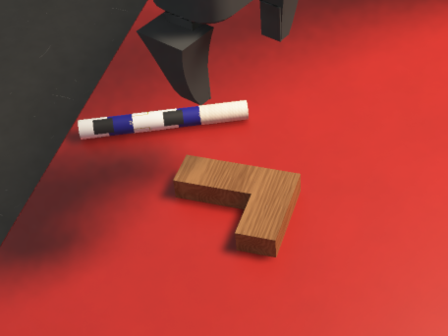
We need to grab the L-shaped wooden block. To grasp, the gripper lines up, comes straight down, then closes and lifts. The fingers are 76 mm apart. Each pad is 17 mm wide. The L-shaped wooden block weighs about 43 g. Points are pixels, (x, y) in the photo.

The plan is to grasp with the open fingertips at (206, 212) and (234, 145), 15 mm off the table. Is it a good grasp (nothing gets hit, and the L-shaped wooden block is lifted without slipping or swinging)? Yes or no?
Yes
